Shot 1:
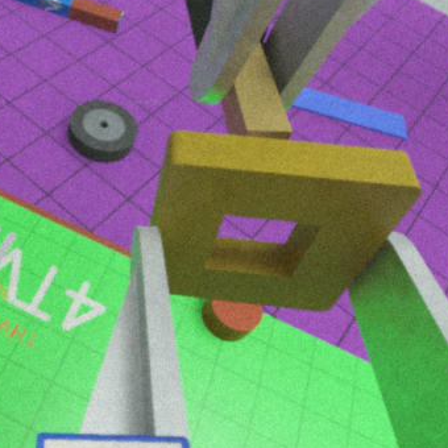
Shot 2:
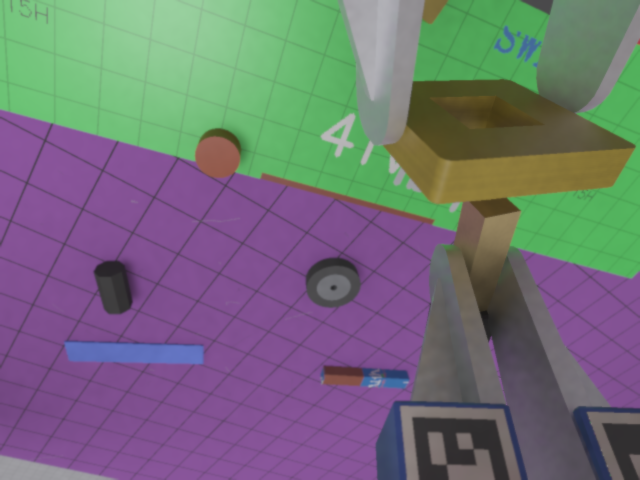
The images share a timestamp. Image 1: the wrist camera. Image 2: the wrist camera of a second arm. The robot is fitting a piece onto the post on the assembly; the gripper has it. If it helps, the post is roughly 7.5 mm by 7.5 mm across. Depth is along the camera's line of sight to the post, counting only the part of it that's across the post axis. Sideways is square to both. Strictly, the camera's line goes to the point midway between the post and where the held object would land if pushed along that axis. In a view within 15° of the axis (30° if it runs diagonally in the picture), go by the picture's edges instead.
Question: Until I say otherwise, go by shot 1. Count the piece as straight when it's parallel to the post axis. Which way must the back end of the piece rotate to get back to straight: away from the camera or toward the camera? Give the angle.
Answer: Away from the camera, 3°
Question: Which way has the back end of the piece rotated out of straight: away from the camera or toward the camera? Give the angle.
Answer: Toward the camera, 3°
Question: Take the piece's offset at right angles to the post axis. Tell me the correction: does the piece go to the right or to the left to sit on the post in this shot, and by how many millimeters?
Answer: To the right, 4.3 millimeters
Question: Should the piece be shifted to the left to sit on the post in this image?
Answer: No
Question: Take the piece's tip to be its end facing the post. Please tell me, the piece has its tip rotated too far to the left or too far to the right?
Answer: Too far to the right.
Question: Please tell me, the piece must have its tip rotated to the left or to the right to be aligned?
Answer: To the left.
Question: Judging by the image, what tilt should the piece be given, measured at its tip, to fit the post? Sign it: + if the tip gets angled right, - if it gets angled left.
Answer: -5°
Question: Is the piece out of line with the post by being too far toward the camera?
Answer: No
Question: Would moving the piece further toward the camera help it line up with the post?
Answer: Yes
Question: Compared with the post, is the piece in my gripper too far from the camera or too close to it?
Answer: It's too far from the camera.
